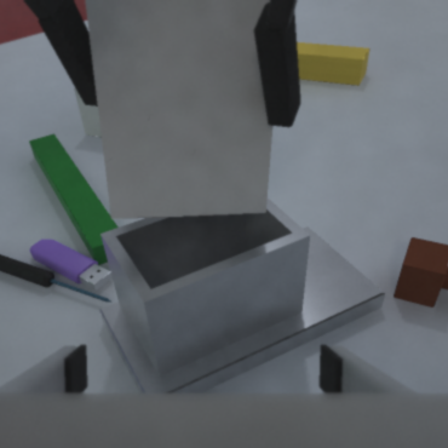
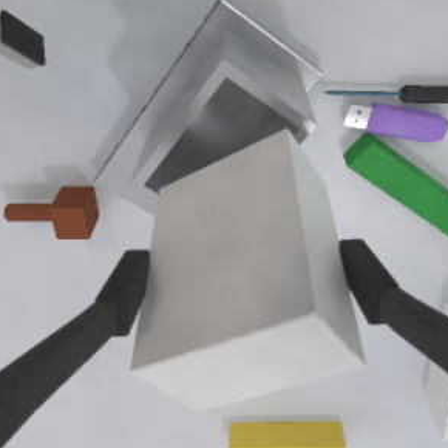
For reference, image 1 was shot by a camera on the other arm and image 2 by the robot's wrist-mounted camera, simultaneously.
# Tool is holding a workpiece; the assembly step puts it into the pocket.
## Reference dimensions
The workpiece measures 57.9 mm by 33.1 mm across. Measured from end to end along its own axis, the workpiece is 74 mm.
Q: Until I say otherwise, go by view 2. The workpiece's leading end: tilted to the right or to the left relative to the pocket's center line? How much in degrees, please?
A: left, 1.0 degrees
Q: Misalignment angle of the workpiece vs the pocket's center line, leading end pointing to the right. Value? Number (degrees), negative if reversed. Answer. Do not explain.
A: -1.0
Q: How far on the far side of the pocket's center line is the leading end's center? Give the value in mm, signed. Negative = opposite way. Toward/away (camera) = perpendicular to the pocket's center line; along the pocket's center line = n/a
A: 6.4
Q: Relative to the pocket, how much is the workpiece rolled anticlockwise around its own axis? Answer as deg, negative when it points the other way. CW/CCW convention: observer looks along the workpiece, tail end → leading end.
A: -22.0
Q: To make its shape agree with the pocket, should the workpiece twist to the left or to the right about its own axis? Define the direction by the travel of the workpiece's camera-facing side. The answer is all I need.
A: left
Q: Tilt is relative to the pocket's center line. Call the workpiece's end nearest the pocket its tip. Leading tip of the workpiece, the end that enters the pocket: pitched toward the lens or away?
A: Toward the lens
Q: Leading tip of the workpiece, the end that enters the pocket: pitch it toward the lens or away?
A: Away
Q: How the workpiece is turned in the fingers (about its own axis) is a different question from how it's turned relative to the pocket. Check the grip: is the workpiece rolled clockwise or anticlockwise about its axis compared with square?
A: anticlockwise
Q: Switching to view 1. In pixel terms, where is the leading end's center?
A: [186, 198]
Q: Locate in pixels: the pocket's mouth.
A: [202, 234]
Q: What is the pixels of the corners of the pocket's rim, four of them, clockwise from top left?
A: [115, 236], [245, 189], [292, 233], [150, 289]
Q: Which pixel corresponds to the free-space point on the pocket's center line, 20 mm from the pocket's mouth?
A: [199, 191]
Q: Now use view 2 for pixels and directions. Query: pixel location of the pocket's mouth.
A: [218, 157]
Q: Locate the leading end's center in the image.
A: [242, 185]
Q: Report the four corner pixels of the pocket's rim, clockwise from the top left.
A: [226, 76], [300, 128], [212, 225], [143, 185]
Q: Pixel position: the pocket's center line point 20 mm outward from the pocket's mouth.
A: [216, 184]
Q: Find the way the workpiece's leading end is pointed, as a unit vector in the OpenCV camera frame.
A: [0.00, -0.65, 0.76]
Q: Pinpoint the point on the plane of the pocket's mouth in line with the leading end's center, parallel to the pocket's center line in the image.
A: [242, 171]
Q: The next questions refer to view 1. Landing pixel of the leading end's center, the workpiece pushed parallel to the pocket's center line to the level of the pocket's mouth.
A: [189, 220]
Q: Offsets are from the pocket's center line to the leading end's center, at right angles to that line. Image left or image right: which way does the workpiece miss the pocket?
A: Image left
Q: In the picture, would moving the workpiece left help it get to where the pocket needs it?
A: No
